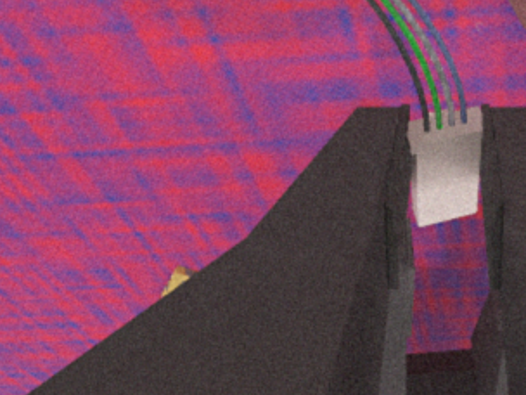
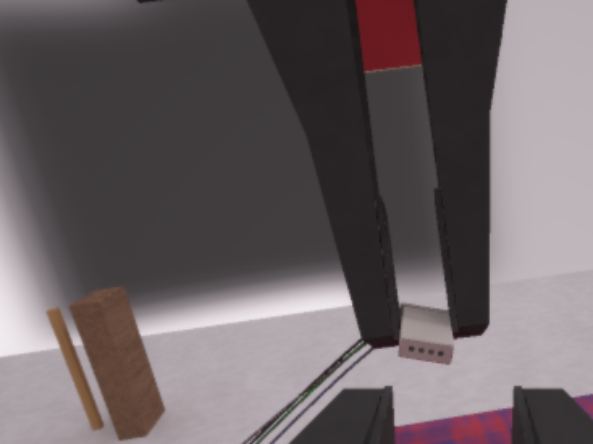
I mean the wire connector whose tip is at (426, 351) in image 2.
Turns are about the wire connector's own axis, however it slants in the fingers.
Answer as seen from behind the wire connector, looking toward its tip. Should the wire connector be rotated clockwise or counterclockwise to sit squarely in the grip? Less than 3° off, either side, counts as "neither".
clockwise
